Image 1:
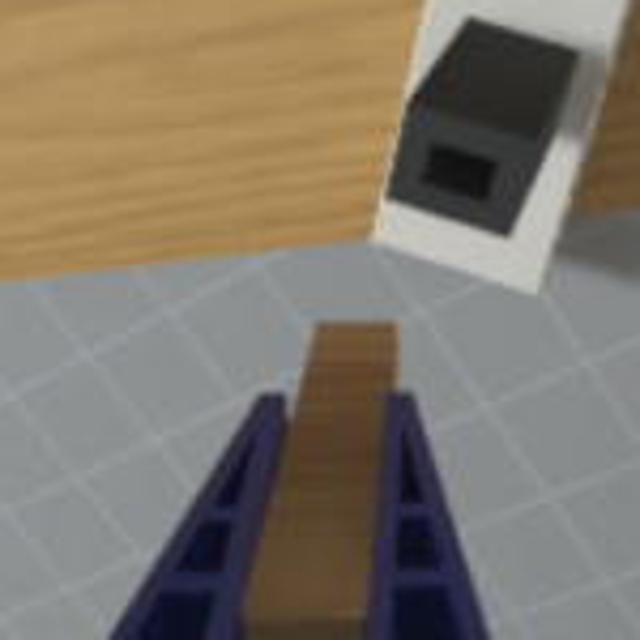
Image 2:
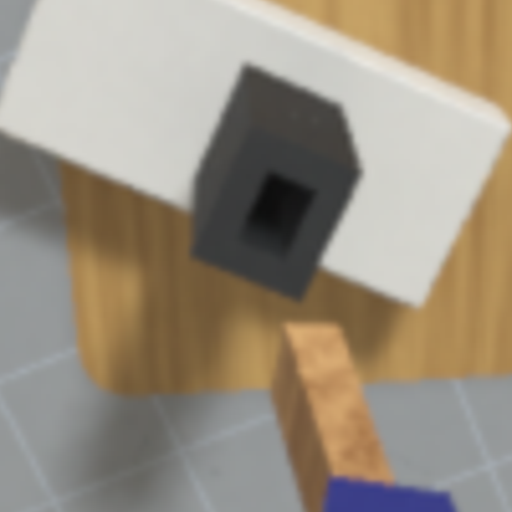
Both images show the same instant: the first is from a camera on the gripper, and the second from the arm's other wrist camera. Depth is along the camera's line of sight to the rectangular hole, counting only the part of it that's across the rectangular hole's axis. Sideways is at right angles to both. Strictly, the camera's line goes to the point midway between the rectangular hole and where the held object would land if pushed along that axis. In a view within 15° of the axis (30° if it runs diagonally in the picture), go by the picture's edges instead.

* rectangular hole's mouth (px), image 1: [458, 172]
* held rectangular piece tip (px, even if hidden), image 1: [357, 345]
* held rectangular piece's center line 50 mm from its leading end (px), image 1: [327, 520]
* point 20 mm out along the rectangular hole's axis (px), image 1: [428, 224]
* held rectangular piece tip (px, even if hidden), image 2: [302, 358]
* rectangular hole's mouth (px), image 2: [276, 215]
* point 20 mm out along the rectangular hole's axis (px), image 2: [281, 256]
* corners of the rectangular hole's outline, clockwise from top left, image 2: [268, 169], [317, 190], [284, 260], [235, 240]
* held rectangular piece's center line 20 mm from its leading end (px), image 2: [336, 462]
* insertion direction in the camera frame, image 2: [-0.05, -0.42, 0.91]
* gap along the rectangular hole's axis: 5.9 cm
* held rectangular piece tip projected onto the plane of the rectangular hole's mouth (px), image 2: [284, 219]
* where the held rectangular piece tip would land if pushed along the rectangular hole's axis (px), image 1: [460, 165]

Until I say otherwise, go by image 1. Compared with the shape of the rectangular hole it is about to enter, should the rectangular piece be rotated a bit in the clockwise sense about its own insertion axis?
Yes

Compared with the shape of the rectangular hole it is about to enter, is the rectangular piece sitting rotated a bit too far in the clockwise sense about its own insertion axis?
No

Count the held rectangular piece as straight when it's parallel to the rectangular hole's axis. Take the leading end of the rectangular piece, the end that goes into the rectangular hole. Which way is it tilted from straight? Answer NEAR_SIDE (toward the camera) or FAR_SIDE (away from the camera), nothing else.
FAR_SIDE

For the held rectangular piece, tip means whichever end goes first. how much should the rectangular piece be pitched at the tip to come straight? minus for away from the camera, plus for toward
+16°

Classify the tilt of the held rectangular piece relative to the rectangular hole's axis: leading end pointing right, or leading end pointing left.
left

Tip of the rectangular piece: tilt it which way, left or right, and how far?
7° to the right

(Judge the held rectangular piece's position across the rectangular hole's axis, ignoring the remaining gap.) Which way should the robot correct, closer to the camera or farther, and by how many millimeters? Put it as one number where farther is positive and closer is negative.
+1 mm
